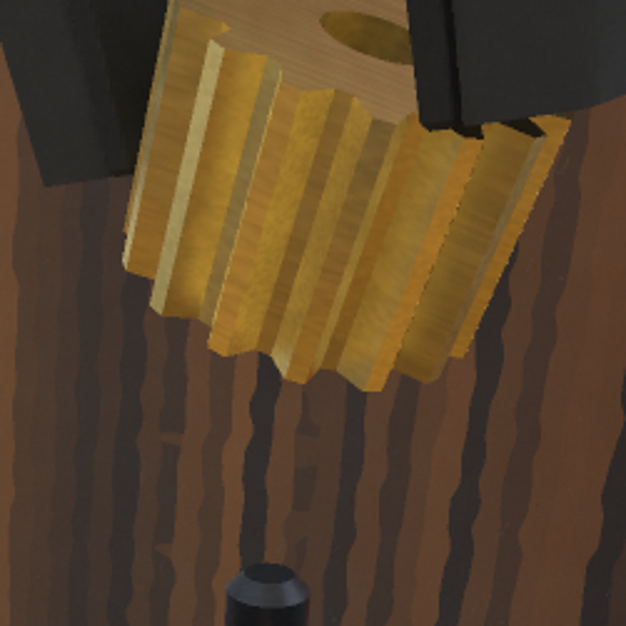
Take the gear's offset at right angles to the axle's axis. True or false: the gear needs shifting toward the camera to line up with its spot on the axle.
False
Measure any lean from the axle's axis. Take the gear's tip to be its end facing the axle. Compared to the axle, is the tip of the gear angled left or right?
Left.
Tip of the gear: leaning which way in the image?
Left
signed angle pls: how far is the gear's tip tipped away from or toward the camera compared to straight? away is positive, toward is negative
+17°
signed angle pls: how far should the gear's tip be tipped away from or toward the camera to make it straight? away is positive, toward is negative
-17°
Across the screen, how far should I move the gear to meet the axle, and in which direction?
0.9 mm to the left
